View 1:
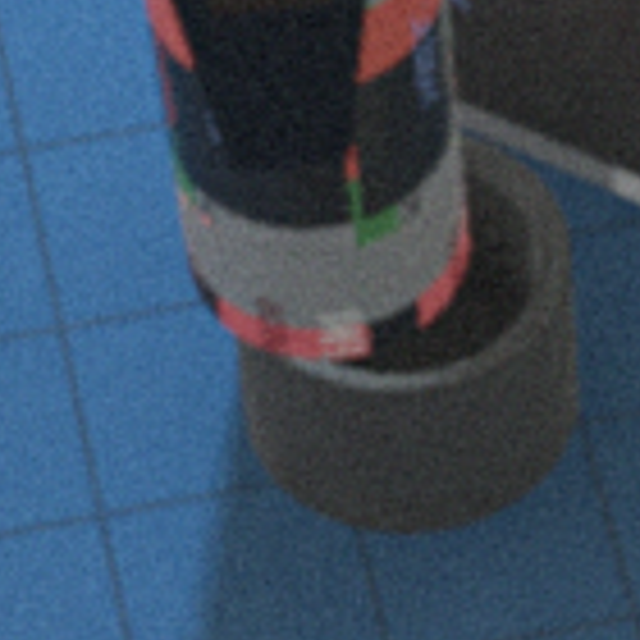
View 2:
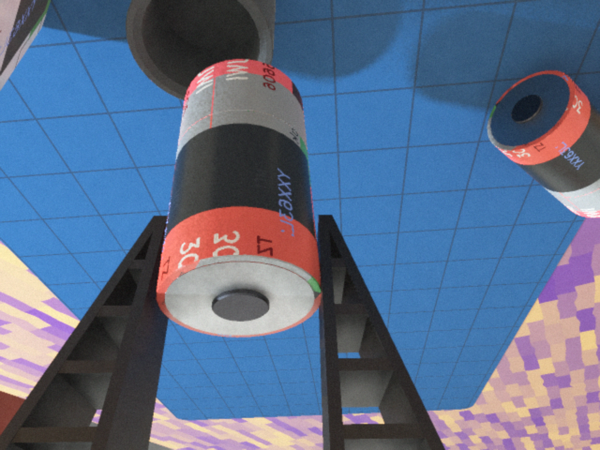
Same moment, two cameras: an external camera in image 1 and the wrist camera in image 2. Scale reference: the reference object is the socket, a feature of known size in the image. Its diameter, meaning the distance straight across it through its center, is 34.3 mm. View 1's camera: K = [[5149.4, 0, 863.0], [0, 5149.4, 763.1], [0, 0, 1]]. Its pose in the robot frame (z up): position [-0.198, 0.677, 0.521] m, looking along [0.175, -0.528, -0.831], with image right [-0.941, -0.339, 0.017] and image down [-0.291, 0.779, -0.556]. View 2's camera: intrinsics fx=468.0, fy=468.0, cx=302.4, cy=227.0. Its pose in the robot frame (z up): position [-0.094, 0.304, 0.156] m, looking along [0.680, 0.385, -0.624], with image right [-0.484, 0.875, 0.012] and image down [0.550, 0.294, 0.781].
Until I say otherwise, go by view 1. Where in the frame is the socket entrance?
(398, 255)
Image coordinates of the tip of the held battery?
(328, 246)
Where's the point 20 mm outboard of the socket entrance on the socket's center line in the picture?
(389, 148)
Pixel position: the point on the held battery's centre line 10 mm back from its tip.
(321, 195)
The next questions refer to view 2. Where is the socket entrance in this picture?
(200, 46)
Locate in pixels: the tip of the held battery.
(244, 110)
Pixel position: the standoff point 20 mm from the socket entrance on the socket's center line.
(191, 86)
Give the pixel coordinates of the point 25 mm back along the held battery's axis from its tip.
(243, 174)
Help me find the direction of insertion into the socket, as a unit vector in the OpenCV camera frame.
[-0.01, -0.78, 0.62]
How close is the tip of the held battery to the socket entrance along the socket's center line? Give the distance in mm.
19.0 mm
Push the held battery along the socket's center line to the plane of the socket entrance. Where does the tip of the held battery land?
(248, 72)
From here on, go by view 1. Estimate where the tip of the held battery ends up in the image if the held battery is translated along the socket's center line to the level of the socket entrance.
(339, 346)
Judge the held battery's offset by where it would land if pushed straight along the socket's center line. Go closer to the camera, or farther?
Farther.
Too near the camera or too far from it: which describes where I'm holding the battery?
Too near the camera.
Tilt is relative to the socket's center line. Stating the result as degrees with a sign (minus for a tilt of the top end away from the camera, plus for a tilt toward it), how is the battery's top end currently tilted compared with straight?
+3°
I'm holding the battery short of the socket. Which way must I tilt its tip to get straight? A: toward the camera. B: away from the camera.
A
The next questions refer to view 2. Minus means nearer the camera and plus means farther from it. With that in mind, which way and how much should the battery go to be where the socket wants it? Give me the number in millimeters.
-4.9 mm
